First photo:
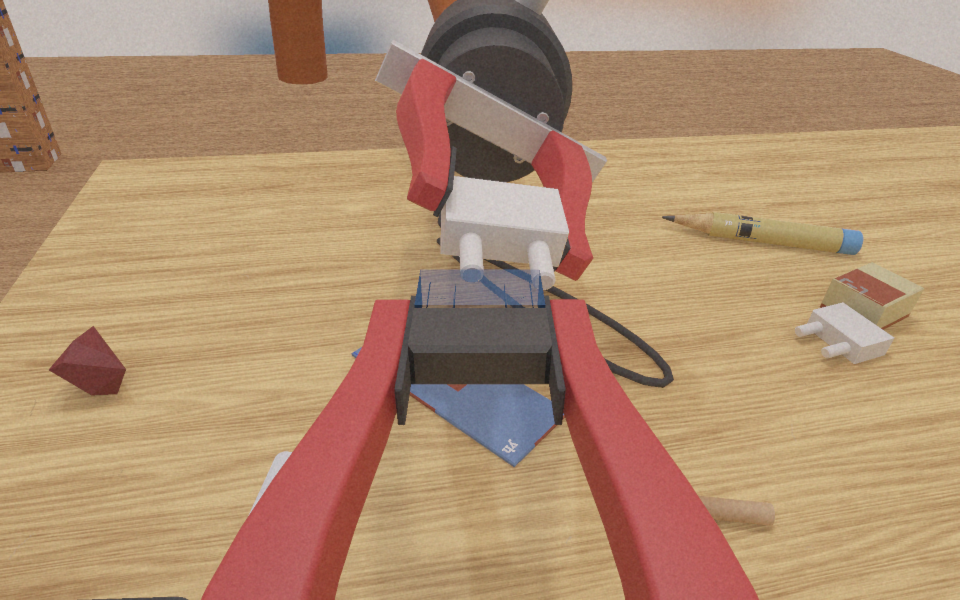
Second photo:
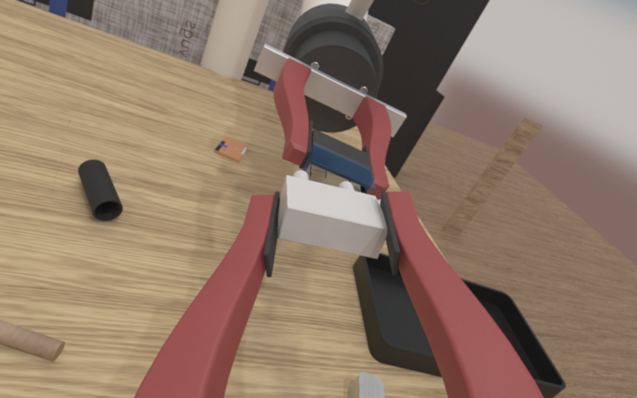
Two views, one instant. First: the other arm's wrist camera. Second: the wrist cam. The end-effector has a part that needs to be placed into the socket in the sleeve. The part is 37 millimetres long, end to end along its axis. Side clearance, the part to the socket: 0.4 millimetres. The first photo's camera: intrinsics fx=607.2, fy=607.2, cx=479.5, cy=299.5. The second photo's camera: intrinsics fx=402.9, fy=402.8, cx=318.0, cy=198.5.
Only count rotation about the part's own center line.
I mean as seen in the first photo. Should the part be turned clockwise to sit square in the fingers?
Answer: Yes
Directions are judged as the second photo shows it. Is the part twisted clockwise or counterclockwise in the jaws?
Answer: Clockwise
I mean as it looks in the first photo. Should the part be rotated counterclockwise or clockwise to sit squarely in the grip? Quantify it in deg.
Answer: Clockwise, 19°
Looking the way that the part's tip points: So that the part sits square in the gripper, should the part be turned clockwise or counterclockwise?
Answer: Counterclockwise
